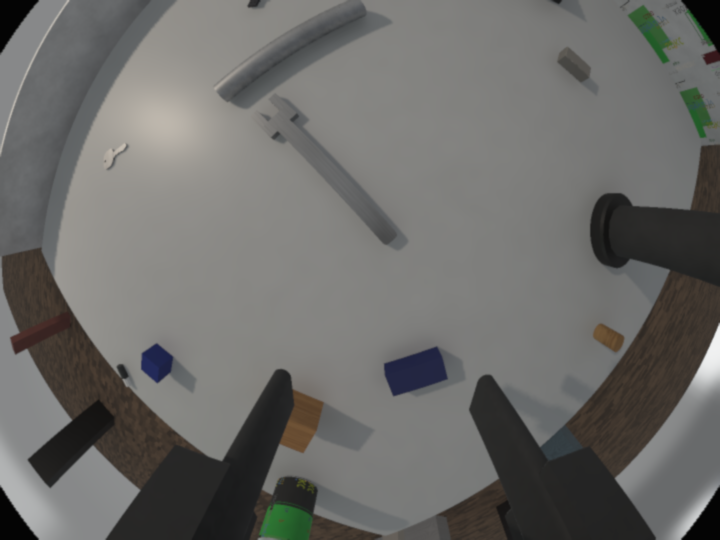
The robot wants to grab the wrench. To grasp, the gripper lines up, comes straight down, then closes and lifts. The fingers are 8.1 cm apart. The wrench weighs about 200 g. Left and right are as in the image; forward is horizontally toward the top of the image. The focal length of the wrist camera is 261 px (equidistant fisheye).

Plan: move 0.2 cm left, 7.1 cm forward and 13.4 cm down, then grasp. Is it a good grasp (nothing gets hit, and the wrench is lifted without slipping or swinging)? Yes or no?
Yes

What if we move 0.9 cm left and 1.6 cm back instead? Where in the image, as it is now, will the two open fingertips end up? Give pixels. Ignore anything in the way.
[280, 411] and [448, 419]

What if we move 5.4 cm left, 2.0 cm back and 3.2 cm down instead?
[230, 374] and [357, 390]

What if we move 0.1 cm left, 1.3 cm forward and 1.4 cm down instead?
[295, 348] and [464, 354]

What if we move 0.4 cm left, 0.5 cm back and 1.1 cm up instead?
[279, 412] and [468, 418]

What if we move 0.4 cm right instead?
[301, 390] and [479, 393]

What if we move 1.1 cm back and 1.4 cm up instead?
[289, 428] and [475, 431]

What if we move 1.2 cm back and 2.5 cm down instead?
[307, 379] and [454, 383]

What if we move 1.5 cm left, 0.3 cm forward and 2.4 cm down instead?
[278, 355] and [432, 363]
